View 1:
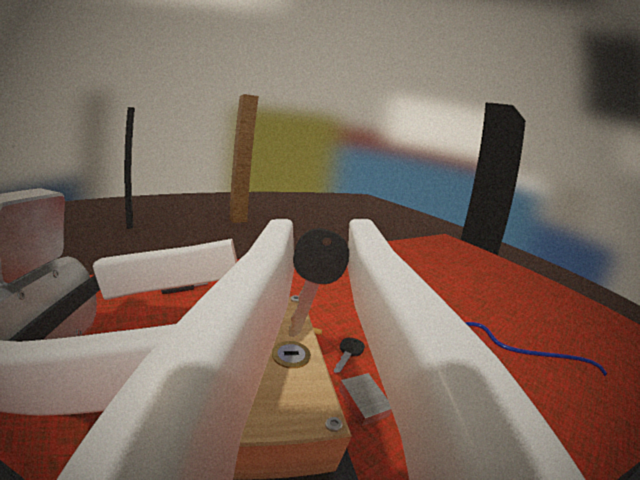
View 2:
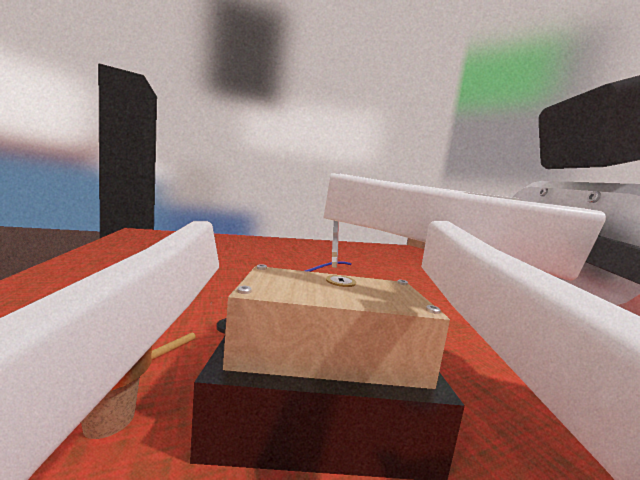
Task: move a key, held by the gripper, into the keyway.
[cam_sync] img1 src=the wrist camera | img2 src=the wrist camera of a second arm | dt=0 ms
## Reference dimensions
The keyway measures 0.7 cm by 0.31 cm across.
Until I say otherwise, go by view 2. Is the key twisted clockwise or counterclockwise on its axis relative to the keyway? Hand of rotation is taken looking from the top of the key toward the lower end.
clockwise
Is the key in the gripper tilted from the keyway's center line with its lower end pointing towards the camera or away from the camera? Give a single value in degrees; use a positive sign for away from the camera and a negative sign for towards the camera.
-13
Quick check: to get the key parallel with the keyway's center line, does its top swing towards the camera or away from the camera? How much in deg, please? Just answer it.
towards, 13°
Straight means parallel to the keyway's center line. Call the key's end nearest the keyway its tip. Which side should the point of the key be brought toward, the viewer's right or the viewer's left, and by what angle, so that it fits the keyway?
The viewer's left, 5°
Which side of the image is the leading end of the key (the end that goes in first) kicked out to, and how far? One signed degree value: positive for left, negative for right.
-5°
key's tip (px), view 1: [291, 334]
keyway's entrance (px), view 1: [291, 353]
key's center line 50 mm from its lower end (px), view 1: [330, 233]
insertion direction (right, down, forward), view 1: [-0.13, 0.94, 0.32]
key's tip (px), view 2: [334, 267]
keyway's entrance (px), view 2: [341, 279]
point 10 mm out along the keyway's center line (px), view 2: [343, 263]
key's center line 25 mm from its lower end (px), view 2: [336, 224]
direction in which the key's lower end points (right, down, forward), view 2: [-0.05, 0.99, -0.10]
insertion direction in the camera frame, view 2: [-0.12, 0.98, 0.15]
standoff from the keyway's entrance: 7 mm
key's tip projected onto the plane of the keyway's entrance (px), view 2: [332, 278]
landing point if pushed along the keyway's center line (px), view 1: [290, 346]
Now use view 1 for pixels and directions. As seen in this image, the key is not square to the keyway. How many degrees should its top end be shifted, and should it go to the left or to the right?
13 degrees, to the left
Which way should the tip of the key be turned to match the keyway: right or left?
Right
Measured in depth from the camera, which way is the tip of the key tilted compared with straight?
Toward the camera
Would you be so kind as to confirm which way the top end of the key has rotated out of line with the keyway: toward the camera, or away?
Away
